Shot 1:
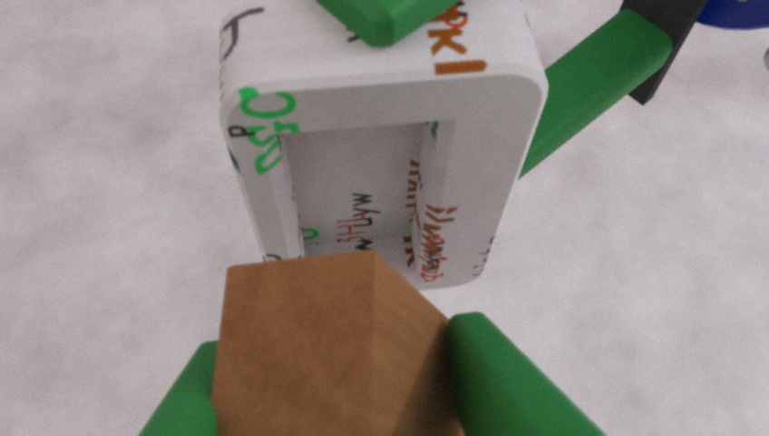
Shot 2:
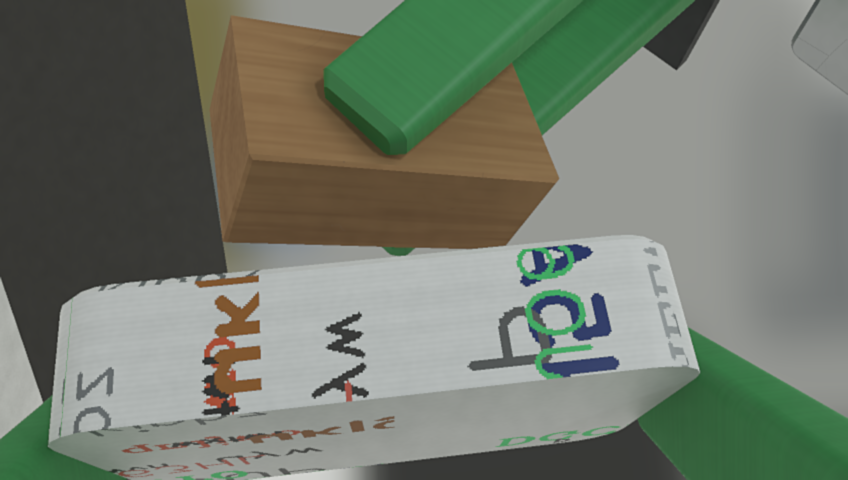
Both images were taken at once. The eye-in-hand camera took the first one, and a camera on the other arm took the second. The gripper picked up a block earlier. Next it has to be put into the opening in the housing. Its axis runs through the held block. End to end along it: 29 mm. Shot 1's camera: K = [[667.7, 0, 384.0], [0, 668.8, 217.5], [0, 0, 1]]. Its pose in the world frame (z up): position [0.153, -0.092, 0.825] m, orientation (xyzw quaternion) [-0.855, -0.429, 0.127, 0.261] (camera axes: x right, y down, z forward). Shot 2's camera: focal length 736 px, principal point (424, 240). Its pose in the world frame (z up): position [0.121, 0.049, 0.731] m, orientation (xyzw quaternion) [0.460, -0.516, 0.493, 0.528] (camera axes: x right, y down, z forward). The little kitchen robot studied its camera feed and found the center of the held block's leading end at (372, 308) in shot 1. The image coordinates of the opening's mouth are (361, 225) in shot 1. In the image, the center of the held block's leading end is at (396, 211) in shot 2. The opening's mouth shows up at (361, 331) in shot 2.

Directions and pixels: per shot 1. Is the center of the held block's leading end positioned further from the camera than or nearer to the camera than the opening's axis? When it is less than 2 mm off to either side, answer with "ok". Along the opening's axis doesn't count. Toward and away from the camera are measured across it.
Nearer

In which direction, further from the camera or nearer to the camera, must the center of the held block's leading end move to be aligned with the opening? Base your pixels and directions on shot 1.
Further
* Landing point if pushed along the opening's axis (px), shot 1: (361, 204)

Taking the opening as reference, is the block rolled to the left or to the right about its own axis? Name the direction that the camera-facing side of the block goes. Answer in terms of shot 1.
Left

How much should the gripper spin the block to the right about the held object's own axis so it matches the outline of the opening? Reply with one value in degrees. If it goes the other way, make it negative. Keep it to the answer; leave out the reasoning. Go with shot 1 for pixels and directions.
22
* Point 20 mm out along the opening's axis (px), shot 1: (373, 332)
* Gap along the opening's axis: 0.0187 m
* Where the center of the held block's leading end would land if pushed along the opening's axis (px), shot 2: (409, 326)
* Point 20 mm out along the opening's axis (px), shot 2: (350, 208)
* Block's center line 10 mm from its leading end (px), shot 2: (384, 162)
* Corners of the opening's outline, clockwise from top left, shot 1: (276, 142), (441, 129), (418, 279), (307, 290)

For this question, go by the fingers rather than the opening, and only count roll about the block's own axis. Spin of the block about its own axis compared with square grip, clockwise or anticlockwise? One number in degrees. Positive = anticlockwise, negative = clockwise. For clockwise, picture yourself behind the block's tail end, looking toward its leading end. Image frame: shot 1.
23
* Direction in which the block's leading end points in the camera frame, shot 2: [0.22, 0.82, -0.52]

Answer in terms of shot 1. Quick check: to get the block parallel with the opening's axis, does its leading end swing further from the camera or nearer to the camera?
Further
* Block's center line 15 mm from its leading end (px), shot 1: (369, 409)

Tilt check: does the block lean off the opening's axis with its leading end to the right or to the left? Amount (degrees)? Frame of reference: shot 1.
Right, 8 degrees

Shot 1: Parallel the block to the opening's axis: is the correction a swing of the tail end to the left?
No
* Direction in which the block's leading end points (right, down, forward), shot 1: [0.02, -0.92, 0.40]
